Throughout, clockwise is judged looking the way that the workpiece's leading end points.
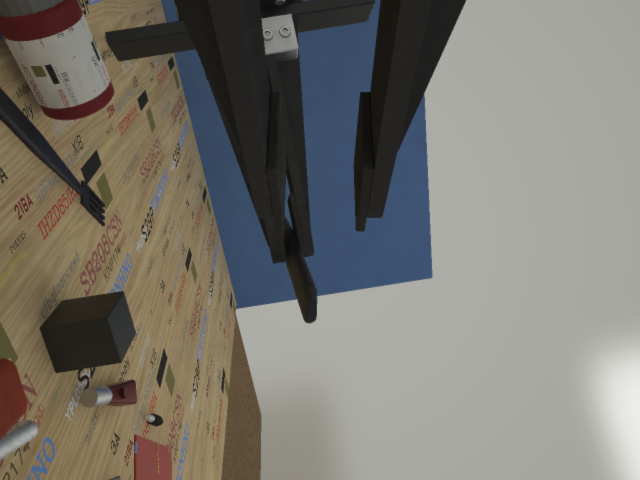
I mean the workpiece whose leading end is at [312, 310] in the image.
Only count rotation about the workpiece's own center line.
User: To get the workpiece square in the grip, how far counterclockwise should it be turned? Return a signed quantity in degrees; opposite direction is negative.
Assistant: -10.3
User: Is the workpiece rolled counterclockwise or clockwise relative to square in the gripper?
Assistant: counterclockwise
